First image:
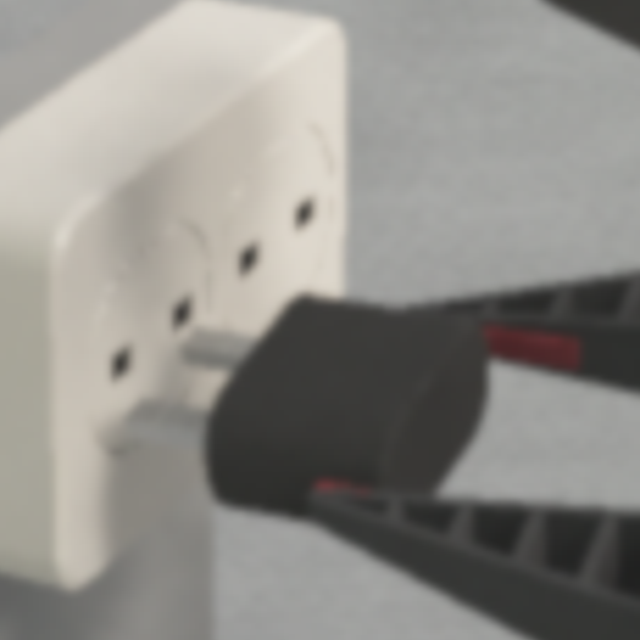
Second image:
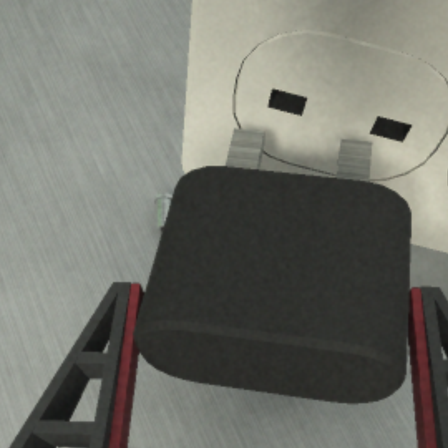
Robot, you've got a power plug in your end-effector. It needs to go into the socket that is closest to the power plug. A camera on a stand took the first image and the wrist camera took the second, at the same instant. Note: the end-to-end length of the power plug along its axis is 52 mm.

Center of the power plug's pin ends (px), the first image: (159, 380)
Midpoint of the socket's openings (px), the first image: (151, 338)
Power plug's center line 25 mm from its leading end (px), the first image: (292, 403)
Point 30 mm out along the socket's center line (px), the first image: (308, 372)
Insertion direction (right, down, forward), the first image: [-0.85, -0.23, 0.47]
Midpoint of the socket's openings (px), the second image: (339, 116)
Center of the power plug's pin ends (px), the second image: (302, 140)
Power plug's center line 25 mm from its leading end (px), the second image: (286, 237)
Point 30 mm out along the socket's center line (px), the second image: (320, 235)
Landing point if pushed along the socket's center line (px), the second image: (305, 123)
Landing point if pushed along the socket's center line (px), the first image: (134, 374)

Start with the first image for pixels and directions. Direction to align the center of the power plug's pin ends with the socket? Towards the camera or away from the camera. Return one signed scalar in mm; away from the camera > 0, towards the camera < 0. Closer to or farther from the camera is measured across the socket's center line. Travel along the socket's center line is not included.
+3.3

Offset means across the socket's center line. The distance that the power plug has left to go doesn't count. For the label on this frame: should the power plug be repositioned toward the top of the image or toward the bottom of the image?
Top

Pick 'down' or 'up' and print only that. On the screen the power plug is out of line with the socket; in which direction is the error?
down

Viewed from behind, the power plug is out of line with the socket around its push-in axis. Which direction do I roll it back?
Clockwise

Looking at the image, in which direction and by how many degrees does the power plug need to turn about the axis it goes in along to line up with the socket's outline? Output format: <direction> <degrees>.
clockwise 10

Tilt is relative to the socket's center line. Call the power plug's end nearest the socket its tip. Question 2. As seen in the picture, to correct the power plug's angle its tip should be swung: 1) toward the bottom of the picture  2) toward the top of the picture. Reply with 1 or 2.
2

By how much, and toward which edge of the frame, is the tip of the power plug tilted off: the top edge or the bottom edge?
2° toward the bottom edge
